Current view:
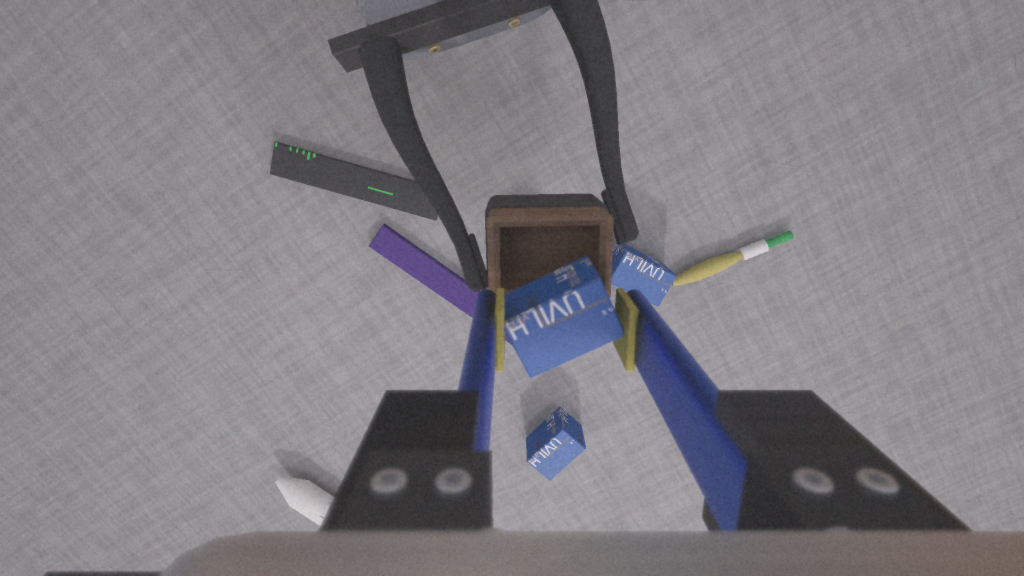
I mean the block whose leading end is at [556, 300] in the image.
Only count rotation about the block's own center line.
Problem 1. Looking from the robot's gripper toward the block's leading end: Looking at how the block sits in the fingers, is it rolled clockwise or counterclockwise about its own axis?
Counterclockwise
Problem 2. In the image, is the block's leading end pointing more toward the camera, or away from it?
Away
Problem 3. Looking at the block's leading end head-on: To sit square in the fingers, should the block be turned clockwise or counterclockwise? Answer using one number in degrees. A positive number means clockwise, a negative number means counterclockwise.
-27
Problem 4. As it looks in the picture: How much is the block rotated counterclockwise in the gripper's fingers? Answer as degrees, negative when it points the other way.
27
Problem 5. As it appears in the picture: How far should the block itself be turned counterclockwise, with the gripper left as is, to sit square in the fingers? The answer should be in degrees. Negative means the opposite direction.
-27
